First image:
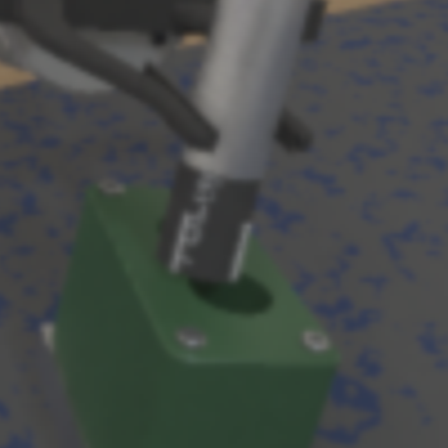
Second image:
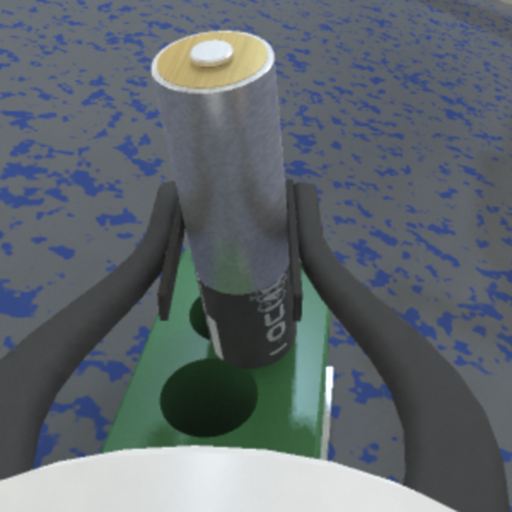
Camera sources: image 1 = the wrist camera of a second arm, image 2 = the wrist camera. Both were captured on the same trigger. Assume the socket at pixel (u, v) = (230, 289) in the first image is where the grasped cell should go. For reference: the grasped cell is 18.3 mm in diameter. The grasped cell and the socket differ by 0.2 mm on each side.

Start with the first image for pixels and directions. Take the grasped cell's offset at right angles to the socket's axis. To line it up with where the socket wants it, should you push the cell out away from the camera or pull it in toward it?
Pull in
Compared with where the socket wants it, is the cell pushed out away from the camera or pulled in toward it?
Pushed out
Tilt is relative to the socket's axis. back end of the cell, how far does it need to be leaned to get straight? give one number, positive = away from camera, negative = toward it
-9°
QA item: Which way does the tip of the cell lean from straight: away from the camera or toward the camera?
The tip leans 9° toward the camera.
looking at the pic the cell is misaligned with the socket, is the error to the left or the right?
to the left
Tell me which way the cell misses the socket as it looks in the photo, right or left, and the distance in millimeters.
Left, 8.5 millimeters
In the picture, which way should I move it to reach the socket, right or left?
right
